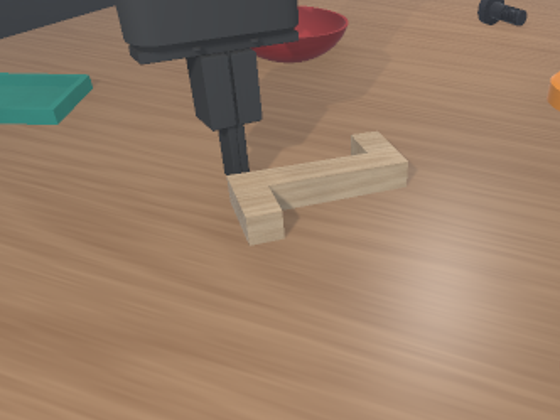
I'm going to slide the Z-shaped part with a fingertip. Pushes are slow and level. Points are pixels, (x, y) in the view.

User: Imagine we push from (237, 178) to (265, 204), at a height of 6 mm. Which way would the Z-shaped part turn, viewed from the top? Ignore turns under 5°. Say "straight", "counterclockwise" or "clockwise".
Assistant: counterclockwise
